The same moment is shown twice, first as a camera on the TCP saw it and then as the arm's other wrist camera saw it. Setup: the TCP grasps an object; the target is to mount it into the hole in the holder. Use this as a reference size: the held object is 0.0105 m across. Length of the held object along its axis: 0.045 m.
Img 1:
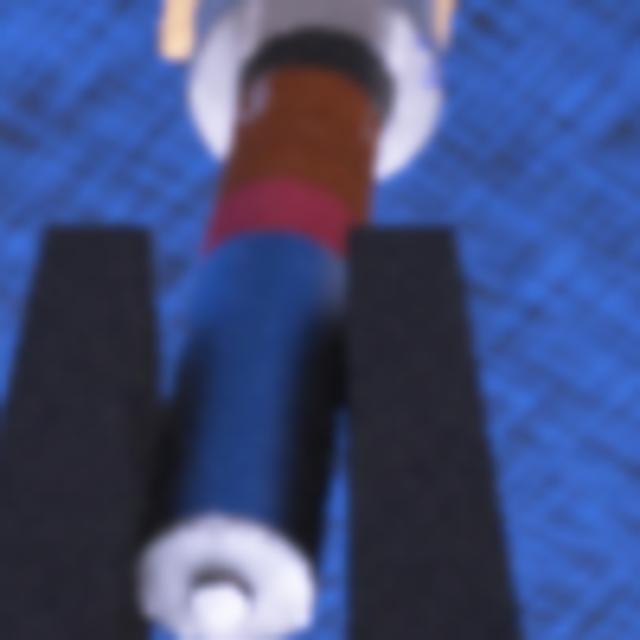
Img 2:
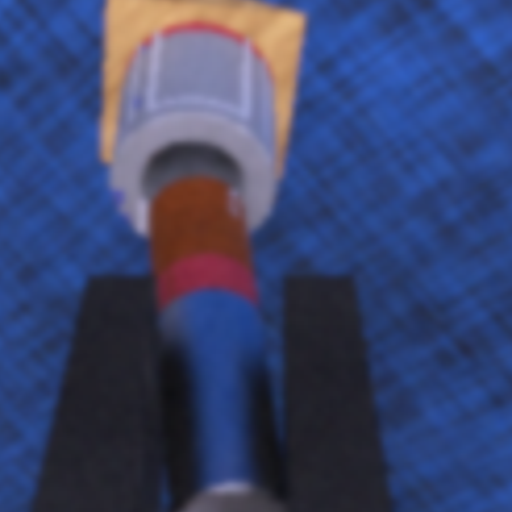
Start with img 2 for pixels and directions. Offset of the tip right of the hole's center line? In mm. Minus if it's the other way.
0.5

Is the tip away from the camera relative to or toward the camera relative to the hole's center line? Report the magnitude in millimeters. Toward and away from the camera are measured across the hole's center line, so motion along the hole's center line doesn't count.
Away, 0.4 mm

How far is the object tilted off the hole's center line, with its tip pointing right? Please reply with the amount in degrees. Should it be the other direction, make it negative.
-6

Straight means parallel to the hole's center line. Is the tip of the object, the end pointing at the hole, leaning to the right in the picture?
No
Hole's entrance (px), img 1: [315, 95]
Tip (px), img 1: [308, 127]
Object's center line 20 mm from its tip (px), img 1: [274, 310]
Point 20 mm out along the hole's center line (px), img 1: [314, 277]
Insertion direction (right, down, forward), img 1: [0.00, -0.71, 0.71]
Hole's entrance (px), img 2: [193, 185]
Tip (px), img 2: [196, 213]
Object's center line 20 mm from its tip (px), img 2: [210, 339]
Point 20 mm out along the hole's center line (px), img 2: [185, 303]
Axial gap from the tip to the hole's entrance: 4.4 mm
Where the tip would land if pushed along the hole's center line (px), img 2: [197, 189]
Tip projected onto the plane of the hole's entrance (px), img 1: [308, 89]
